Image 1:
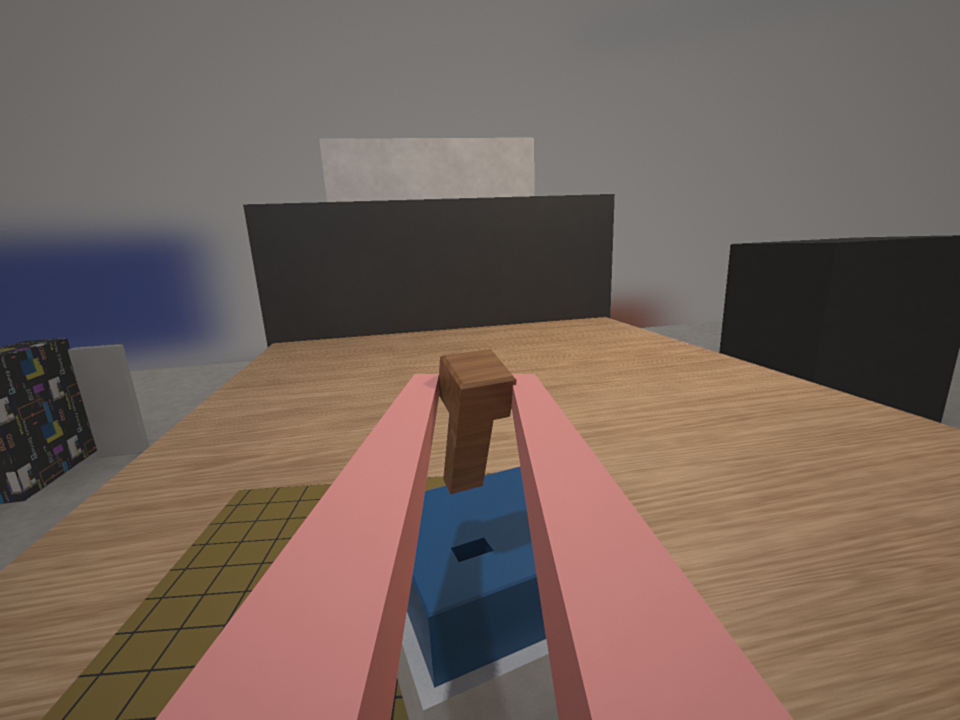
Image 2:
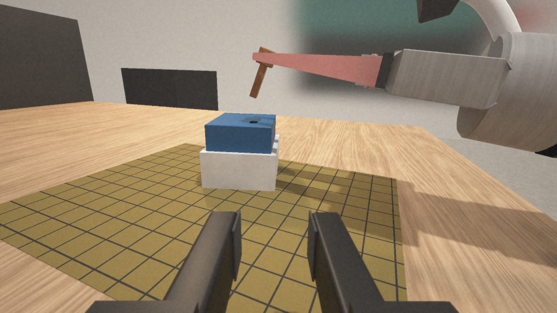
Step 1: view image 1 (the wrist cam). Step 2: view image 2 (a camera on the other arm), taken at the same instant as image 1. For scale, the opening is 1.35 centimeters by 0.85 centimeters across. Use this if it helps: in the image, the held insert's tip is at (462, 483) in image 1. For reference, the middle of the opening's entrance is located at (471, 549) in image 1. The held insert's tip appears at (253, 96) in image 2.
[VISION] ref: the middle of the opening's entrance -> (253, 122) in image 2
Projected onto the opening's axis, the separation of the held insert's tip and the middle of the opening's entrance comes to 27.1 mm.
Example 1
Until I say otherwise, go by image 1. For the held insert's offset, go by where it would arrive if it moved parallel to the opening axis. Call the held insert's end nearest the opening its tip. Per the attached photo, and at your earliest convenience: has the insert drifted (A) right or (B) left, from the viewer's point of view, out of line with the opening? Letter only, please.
B
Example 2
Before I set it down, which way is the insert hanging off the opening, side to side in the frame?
Left
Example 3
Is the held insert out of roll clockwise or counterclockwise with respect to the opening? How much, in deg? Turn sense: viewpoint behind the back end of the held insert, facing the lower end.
1° counterclockwise
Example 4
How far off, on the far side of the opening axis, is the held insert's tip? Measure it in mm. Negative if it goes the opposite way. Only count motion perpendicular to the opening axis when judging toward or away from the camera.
0
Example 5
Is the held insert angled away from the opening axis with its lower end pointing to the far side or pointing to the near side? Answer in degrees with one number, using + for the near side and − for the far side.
-18
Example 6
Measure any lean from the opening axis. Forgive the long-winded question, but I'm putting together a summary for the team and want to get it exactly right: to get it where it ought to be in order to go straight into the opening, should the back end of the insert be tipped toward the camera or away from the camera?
Away
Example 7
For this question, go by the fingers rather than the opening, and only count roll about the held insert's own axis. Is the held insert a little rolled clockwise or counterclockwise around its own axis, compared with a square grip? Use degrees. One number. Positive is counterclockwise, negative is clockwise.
23
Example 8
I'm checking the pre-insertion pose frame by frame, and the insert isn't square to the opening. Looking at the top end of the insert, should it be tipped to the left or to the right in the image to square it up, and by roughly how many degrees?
To the left, about 7°
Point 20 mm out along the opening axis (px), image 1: (469, 500)
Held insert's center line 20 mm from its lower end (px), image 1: (468, 440)
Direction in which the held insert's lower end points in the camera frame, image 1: [-0.10, 0.84, 0.53]
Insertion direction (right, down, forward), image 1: [0.04, 0.96, 0.26]
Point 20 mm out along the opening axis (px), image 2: (253, 103)
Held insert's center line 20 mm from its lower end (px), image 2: (259, 78)
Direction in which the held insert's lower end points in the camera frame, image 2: [-0.36, 0.88, 0.30]
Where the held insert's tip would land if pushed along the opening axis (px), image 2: (253, 122)
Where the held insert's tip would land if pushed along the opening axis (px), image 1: (466, 550)
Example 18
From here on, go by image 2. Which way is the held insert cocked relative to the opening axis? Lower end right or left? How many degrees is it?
19° left
